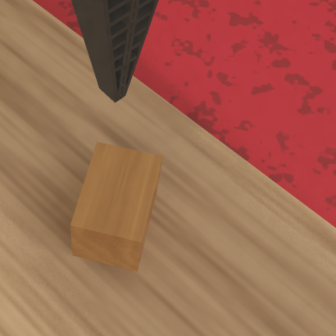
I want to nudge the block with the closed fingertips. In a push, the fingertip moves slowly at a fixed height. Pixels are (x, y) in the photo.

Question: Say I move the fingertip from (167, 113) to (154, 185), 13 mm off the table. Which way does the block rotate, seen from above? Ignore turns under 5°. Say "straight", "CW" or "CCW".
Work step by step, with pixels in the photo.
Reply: In the photo, it goes mostly down.
The center of mass is at (117, 206).
The push's line passes right of the center of mass.
Pushing down, right of the center of mass, turns it clockwise.
Answer: CW
